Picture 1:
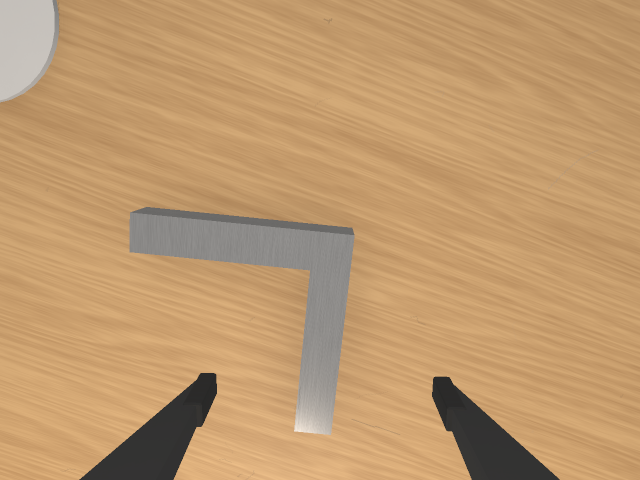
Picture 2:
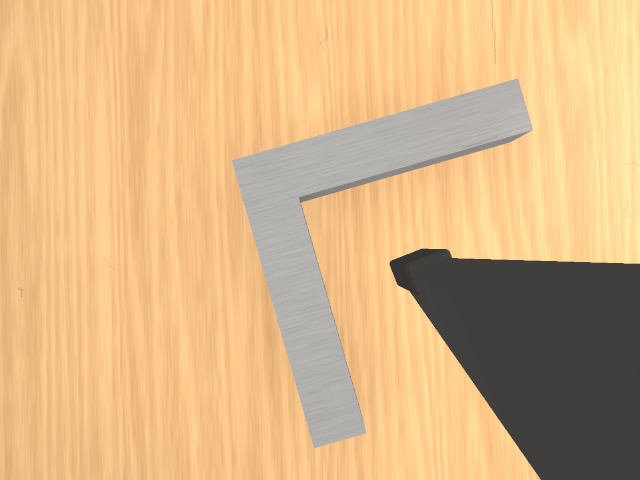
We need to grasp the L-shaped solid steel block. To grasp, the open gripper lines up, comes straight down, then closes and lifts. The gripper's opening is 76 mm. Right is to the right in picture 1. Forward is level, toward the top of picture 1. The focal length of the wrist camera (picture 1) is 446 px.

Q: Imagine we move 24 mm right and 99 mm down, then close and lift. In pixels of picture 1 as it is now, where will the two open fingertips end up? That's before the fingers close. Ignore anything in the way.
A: [301, 294] and [435, 296]

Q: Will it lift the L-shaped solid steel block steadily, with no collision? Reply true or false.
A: true
